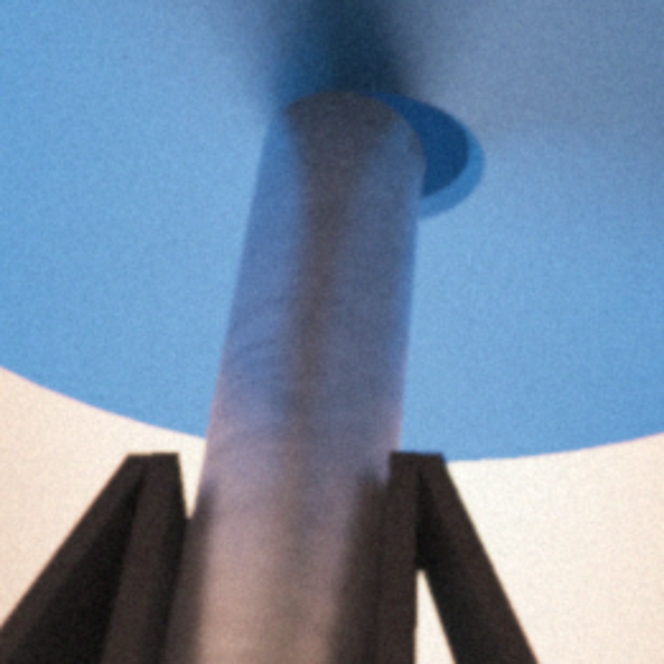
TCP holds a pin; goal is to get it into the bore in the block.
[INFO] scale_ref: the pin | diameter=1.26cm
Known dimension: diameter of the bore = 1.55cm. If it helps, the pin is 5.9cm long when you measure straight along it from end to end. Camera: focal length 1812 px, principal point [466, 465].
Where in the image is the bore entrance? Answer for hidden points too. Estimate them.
[373, 162]

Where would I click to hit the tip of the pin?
[342, 160]

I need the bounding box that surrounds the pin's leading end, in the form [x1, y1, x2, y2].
[261, 91, 423, 225]

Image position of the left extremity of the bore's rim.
[276, 157]

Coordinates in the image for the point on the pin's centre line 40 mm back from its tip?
[290, 536]

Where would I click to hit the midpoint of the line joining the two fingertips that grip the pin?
[289, 507]

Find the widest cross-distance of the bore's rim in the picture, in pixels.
194 px

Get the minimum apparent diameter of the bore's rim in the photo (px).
114 px

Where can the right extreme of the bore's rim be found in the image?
[469, 167]

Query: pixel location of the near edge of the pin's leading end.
[346, 91]

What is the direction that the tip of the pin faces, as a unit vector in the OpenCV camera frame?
[0.03, -0.70, 0.71]

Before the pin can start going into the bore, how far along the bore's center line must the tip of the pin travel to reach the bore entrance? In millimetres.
2.2 mm

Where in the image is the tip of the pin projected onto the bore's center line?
[372, 185]

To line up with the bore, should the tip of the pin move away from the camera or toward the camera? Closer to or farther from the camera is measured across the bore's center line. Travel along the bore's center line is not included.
away

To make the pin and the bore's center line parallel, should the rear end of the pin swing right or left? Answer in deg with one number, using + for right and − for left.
3

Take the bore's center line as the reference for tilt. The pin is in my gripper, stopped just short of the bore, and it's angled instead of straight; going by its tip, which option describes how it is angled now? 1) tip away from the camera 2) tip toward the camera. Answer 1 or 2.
1

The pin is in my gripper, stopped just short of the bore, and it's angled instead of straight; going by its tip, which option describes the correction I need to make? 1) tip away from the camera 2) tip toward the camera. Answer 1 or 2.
2
